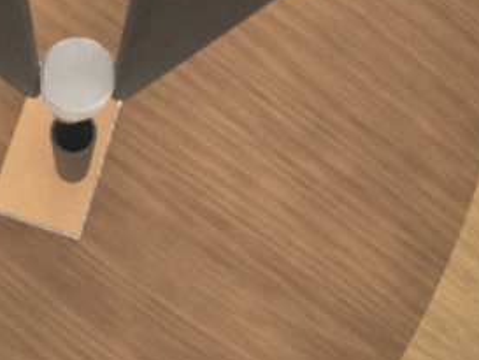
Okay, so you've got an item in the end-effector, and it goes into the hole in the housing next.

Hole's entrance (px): (73, 132)
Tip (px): (68, 104)
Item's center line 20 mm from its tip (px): (72, 93)
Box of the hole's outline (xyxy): [53, 112, 94, 152]
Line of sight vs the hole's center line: 13 deg
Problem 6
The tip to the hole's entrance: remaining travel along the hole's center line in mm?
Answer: Can't tell exactly from nearly end-on: roughly 6 to 25 mm. A side view would help.
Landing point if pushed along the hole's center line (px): (68, 113)
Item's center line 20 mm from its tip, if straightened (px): (68, 87)
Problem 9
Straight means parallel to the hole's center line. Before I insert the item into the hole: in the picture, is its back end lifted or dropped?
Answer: Dropped
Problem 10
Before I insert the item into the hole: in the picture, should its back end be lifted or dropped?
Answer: Lifted
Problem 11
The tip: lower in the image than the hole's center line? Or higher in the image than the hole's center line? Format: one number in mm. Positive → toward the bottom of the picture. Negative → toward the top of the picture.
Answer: -7
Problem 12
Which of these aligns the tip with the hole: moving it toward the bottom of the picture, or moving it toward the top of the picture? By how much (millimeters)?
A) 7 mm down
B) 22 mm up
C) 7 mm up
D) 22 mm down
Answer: A
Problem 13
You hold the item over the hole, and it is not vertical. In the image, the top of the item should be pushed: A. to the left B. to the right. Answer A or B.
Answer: A
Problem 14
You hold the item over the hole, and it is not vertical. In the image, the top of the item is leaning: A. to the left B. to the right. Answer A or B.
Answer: B
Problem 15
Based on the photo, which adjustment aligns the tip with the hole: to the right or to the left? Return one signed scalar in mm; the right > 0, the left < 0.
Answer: 2
